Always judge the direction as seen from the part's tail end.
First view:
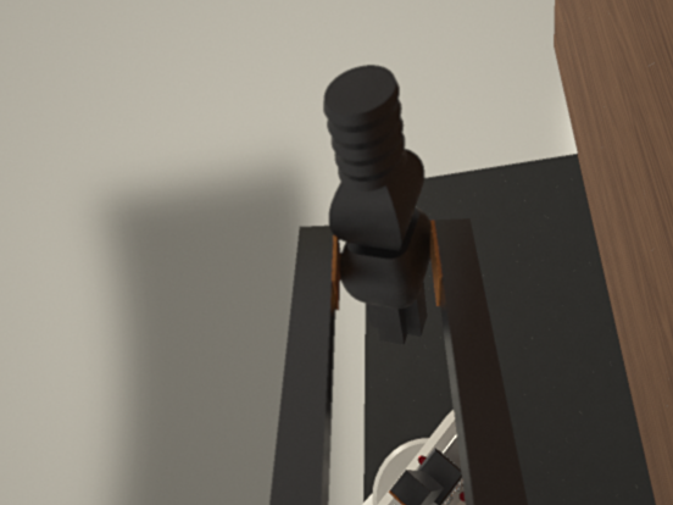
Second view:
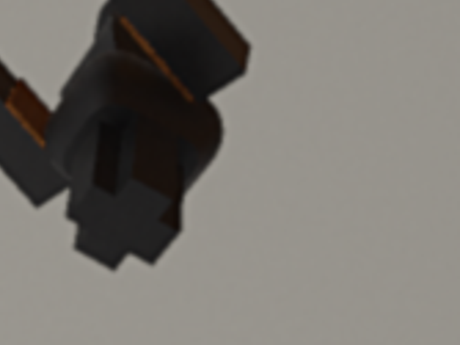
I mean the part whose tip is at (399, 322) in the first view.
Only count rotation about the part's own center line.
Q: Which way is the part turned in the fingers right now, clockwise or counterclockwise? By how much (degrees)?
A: clockwise, 19°
